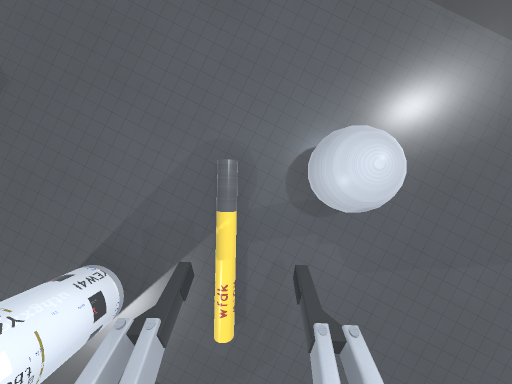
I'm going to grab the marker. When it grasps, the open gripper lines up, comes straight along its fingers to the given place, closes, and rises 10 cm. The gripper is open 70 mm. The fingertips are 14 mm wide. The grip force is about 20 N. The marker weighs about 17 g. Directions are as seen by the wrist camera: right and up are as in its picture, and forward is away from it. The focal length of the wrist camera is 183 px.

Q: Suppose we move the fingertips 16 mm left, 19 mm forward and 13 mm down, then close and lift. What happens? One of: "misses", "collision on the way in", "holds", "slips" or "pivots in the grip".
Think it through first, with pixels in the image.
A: Open fingertips: (181, 275) and (269, 277)
Their height above the table: 9 mm
Way in: clear.
The fingers overlap it by 12 mm from their tips.
Width at the pads: 15 mm
Once gripped, the pads press on it head-on.
Weight: about 17 g
Center of mass: (225, 247)
The pads can hold that.
Answer: holds

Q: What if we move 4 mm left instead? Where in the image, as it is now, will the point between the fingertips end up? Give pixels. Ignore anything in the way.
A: (236, 270)

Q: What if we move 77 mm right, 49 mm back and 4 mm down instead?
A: (416, 328)
